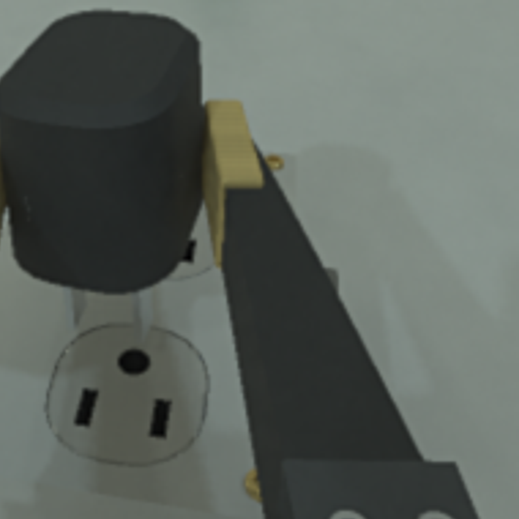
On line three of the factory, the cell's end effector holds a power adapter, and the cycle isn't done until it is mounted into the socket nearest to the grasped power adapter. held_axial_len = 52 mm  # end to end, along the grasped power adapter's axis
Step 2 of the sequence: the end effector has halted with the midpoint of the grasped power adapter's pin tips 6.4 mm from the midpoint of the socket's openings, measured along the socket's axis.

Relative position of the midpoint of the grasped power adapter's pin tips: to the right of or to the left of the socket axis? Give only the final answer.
left

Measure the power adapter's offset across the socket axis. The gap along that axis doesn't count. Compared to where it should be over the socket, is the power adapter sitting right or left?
left

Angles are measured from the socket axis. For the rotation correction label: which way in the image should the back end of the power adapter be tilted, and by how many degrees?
Right, 2.4°

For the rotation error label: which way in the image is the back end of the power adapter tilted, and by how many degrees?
Left, 2.4°

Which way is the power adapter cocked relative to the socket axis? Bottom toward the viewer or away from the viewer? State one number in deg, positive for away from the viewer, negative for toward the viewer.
-0.5

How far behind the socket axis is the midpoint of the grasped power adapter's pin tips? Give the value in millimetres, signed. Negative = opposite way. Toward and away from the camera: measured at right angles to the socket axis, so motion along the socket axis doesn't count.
+12.9

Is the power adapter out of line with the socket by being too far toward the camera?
No

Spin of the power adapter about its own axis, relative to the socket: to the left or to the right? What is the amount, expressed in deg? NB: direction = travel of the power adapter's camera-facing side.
7.3° left

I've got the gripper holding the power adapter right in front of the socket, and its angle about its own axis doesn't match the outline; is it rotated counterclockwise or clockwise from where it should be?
It's rotated 7.3° clockwise from where it should be.
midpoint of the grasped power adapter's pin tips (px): x=119, y=305
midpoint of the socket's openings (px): x=128, y=388
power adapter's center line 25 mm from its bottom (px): x=110, y=191
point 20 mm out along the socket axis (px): x=126, y=296
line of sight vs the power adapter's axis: 47.9°
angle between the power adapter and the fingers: 89.9°
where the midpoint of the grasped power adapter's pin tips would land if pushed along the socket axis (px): x=119, y=332
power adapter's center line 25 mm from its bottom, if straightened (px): x=116, y=192
